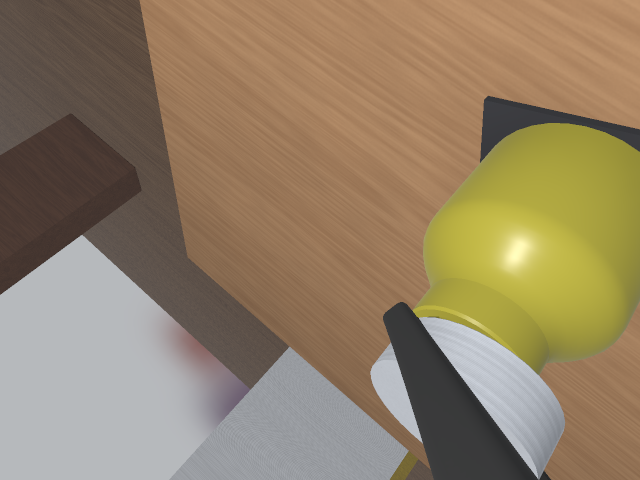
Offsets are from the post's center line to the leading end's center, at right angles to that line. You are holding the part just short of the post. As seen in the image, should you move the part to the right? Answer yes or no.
No

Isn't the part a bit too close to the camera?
Yes
